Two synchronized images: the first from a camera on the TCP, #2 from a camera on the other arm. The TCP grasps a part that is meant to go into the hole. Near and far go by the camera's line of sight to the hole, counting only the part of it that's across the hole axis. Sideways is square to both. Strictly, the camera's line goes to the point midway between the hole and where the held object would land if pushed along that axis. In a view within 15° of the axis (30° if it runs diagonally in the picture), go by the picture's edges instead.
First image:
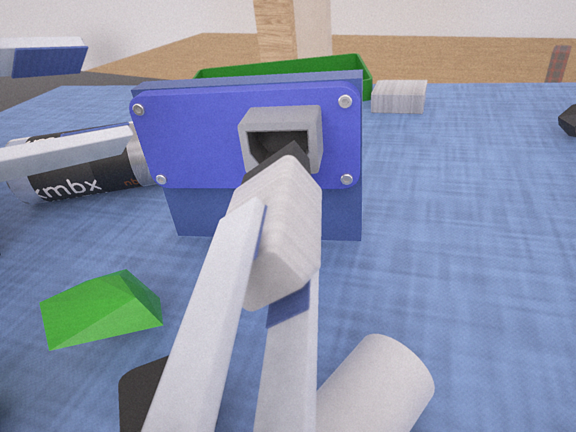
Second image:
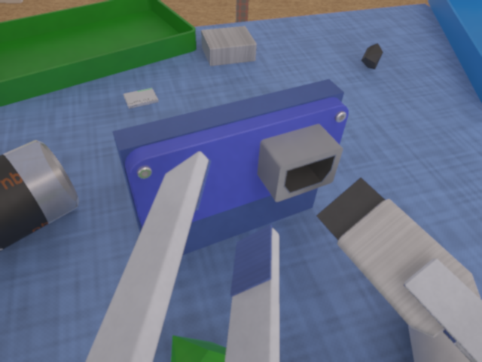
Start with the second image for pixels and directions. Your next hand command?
Tilt the part's back end 4.4° left and 3.3° to the near side, pivoting on its leading end. Turn it 32.4° clockwise, as seen from its back end. Shift the part 3.3 mm left and 2.6 mm to the near side. Then slide it straight in.
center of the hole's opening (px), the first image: (278, 149)
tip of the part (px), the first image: (281, 172)
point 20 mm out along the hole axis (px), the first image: (267, 175)
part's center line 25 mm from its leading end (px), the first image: (273, 215)
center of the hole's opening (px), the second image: (308, 175)
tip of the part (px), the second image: (341, 202)
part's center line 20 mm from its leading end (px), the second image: (379, 240)
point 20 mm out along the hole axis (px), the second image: (337, 210)
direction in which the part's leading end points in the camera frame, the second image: [-0.51, -0.64, 0.58]
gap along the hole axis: 17.2 mm
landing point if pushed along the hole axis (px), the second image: (317, 173)
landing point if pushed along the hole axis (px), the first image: (289, 149)
